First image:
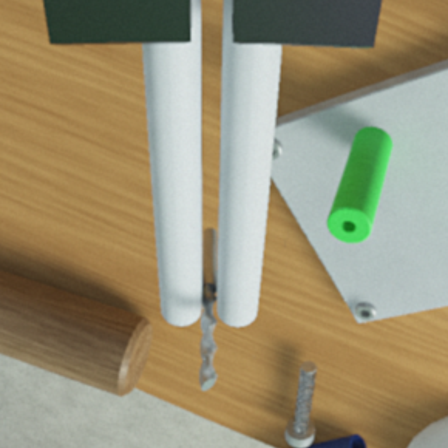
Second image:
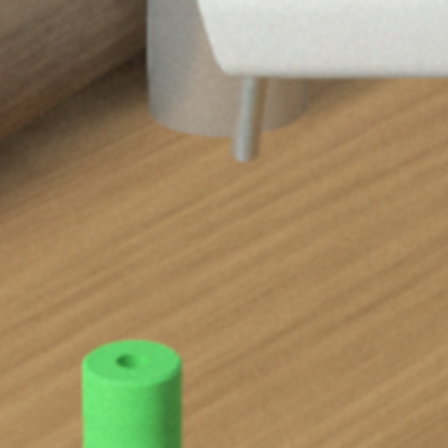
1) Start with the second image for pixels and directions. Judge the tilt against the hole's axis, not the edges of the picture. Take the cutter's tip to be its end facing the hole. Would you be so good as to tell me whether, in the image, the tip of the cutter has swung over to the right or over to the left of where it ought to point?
It has swung 3° over to the left.
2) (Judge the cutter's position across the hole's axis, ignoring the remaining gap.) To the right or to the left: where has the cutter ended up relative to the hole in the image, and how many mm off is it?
To the right, 12 mm
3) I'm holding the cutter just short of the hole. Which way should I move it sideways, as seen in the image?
Left.
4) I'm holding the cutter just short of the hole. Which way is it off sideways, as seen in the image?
Right.
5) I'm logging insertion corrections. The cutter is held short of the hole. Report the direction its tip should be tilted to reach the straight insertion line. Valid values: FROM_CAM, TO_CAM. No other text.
TO_CAM
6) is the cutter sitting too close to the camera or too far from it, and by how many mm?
too far from the camera, 27 mm
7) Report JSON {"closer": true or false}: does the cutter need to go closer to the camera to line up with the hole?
{"closer": true}
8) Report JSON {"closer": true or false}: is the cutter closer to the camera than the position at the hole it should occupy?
{"closer": false}
